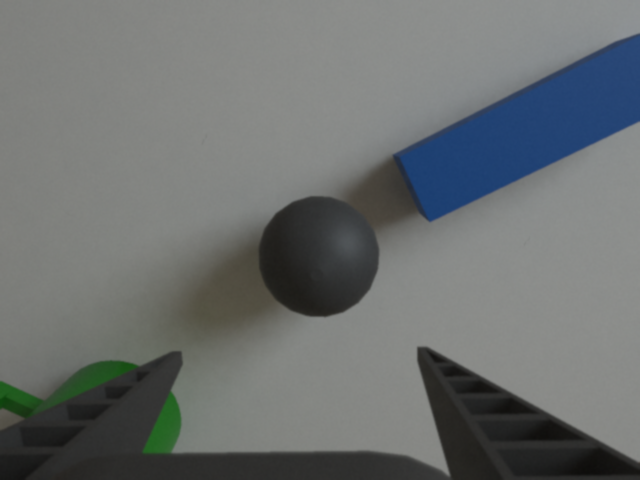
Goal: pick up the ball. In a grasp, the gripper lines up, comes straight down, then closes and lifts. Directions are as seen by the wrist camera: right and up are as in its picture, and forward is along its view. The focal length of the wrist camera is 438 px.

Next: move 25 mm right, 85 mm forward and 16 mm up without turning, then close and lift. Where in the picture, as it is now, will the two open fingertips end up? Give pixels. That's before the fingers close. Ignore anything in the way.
(287, 279) and (429, 276)

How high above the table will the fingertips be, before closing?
39 mm

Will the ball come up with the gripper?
No.

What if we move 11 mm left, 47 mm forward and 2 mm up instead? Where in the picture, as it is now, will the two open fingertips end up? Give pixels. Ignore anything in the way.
(192, 322) and (364, 319)

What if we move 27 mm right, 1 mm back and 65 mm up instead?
(271, 140) and (508, 133)

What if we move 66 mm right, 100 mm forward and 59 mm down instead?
(366, 418) and (500, 416)

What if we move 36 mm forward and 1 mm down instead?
(211, 334) and (395, 330)

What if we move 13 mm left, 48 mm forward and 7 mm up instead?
(186, 308) and (357, 305)

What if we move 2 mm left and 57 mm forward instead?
(220, 321) and (383, 318)

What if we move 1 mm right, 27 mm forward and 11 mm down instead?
(209, 367) and (403, 363)

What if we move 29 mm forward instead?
(207, 336) and (399, 332)
